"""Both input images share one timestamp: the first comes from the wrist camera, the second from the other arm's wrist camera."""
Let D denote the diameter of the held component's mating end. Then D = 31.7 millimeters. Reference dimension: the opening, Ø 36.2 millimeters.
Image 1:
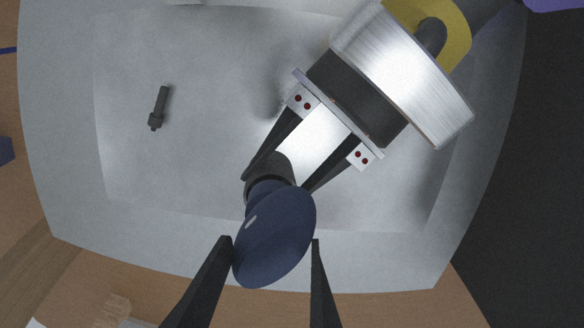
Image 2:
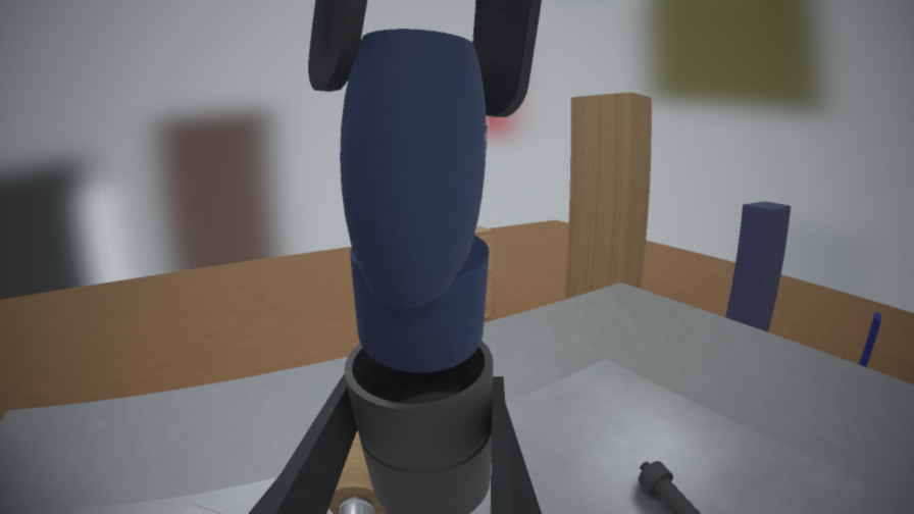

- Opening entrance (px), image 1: [271, 197]
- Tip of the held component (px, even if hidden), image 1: [271, 200]
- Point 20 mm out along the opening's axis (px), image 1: [271, 211]
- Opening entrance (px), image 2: [418, 360]
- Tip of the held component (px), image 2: [420, 334]
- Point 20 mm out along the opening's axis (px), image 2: [412, 294]
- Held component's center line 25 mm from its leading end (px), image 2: [419, 243]
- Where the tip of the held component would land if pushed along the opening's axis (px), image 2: [423, 364]
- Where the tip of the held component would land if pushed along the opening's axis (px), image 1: [270, 194]
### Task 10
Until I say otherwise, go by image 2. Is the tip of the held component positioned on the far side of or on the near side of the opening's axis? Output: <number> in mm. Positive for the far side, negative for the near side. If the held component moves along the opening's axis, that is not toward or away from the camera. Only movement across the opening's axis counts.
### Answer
-2.0
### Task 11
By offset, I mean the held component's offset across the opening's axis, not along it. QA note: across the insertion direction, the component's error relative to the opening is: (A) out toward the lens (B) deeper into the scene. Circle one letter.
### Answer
A
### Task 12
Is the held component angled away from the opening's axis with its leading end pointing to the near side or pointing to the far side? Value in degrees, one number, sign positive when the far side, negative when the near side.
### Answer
+5
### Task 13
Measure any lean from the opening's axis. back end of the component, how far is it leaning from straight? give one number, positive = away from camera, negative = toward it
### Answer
-5°
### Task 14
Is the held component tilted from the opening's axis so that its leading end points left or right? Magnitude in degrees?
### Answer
3° left
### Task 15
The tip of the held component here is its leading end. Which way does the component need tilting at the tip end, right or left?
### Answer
Right
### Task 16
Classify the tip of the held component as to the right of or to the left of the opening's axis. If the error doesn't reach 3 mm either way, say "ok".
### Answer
ok
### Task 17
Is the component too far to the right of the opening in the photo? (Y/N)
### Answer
Y
